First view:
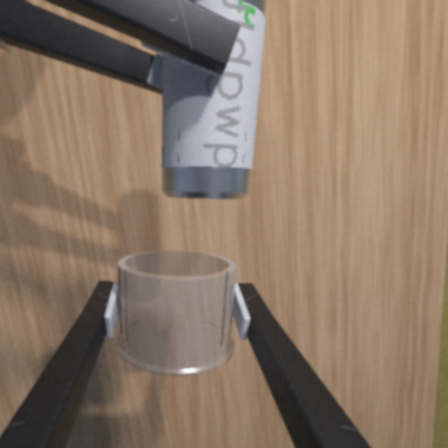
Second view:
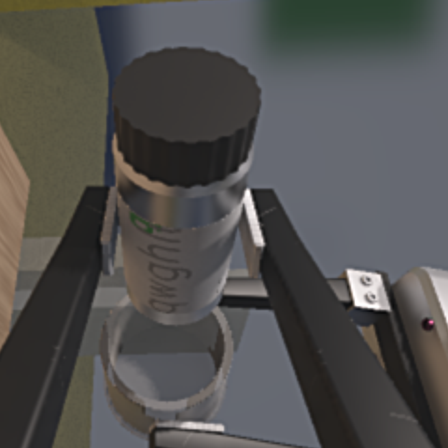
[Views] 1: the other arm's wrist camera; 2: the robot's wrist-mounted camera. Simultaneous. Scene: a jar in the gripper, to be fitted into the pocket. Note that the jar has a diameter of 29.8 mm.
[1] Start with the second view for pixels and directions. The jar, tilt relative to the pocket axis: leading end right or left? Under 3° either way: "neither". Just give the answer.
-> neither
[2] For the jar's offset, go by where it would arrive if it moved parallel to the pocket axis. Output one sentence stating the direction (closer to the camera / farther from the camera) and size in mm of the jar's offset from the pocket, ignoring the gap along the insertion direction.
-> The jar is 9.1 mm farther from the camera.
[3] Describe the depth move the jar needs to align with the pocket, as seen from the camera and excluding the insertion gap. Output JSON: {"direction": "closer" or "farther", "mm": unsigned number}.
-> {"direction": "closer", "mm": 9.1}
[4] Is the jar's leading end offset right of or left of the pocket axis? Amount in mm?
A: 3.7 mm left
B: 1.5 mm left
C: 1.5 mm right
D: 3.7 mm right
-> C
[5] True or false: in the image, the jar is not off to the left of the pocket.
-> True
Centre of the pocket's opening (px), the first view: (176, 262)
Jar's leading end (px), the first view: (204, 197)
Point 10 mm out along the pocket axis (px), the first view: (177, 235)
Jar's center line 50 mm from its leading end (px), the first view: (213, 23)
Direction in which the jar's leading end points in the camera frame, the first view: [-0.01, 0.96, 0.29]
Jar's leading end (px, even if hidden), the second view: (174, 282)
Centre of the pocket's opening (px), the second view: (166, 341)
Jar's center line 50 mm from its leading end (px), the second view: (181, 171)
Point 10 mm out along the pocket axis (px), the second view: (167, 328)
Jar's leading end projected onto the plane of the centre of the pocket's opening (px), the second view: (172, 316)
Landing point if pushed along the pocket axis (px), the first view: (201, 263)
